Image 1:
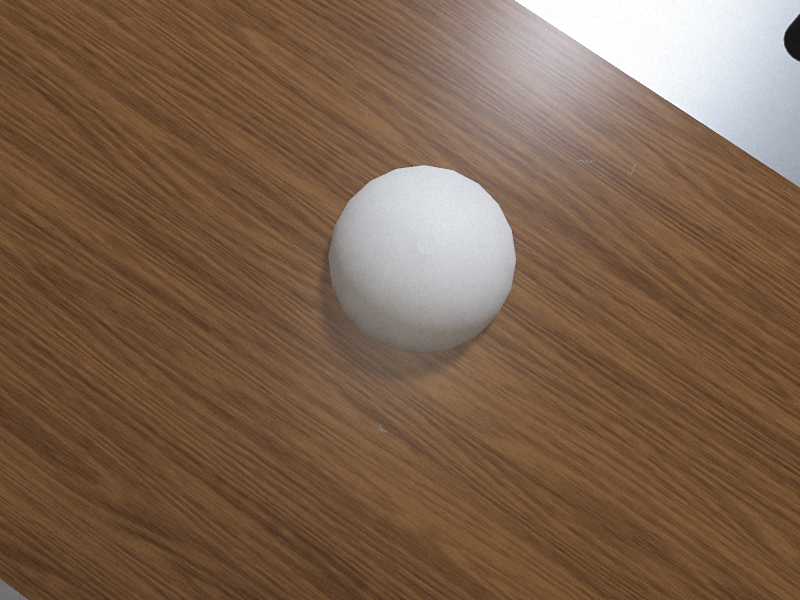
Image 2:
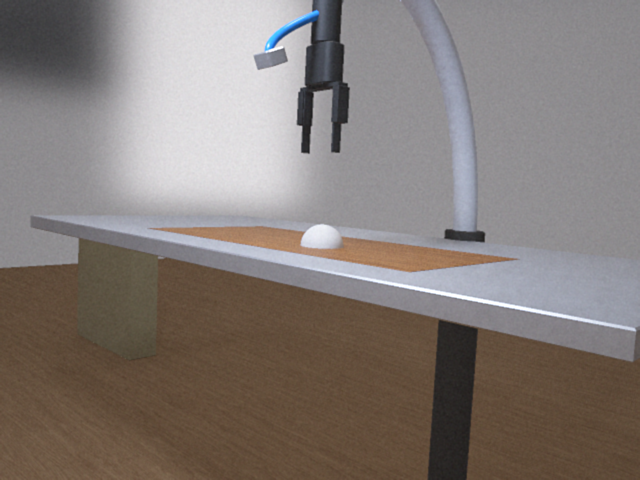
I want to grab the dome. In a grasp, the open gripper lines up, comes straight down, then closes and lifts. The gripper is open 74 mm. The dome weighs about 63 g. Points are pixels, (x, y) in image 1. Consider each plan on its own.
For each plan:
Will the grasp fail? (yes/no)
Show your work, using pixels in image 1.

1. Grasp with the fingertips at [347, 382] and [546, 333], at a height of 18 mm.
Way in: clear.
The fingers overlap it by 3 mm from their tips.
They only catch its edge, so the first finger pushes it aside.
Answer: yes

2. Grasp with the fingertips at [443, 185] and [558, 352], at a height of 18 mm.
Way in: a finger hits the dome at [426, 185].
Answer: yes
